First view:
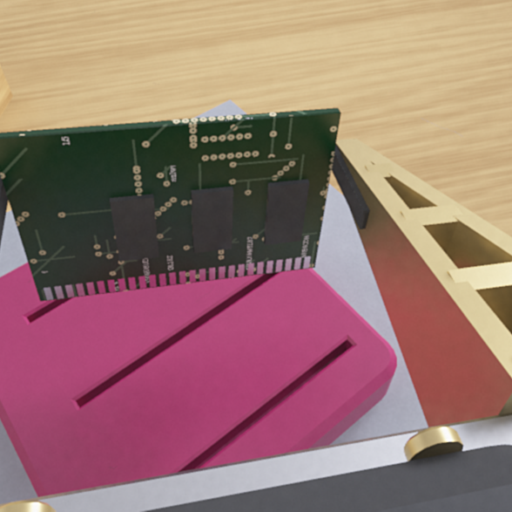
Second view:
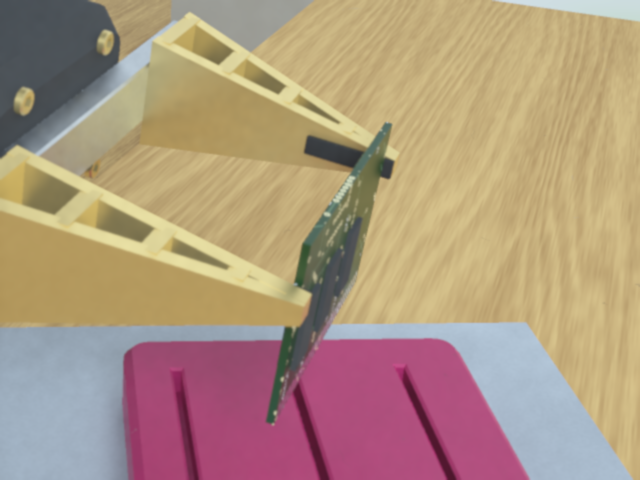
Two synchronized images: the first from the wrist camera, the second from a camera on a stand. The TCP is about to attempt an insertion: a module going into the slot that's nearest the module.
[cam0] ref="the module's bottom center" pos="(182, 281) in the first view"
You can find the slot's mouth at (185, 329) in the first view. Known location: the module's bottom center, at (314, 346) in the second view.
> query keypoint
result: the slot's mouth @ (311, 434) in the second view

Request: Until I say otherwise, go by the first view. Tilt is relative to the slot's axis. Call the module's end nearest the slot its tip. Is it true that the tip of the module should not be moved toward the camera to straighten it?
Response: Yes
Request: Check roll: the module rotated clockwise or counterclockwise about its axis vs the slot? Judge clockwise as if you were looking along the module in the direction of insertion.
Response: Clockwise
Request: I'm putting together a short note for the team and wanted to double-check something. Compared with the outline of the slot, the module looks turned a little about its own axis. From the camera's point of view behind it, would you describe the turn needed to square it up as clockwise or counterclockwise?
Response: Counterclockwise
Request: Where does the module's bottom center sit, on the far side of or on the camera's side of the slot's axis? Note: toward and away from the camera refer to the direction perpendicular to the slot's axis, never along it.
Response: Camera's side
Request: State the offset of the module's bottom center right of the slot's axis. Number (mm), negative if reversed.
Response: +1
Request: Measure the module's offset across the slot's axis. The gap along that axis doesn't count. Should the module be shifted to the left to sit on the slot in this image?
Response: Yes
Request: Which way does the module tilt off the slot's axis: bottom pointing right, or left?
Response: Left
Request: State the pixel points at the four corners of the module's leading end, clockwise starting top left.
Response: (45, 295), (309, 263), (311, 268), (44, 301)
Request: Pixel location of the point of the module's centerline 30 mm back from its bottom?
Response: (176, 166)
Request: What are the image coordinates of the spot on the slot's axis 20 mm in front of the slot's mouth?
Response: (176, 283)
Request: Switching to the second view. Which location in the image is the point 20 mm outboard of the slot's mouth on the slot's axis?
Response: (320, 350)
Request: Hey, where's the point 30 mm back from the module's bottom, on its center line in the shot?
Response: (342, 218)
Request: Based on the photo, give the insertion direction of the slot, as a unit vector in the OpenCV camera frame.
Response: [-0.08, 0.91, 0.41]
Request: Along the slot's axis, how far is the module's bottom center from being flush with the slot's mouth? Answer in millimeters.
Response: 22 mm
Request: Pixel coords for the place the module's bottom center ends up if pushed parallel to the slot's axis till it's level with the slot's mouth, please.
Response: (305, 437)
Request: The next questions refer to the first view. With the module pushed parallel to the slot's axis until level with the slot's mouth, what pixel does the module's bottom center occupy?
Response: (192, 332)
